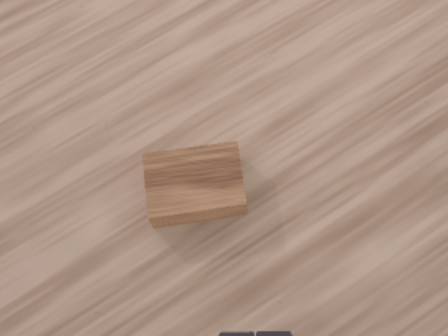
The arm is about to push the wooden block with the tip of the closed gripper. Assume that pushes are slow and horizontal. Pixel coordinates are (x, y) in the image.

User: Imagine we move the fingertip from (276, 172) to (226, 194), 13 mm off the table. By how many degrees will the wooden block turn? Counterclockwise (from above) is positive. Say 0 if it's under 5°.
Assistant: -14
